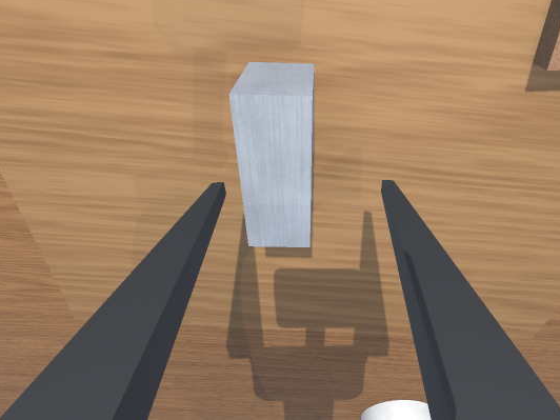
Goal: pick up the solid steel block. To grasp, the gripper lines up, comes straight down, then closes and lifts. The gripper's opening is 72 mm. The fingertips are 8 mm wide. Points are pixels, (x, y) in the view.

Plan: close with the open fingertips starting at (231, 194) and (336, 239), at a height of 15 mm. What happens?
It slips out as the fingers close.
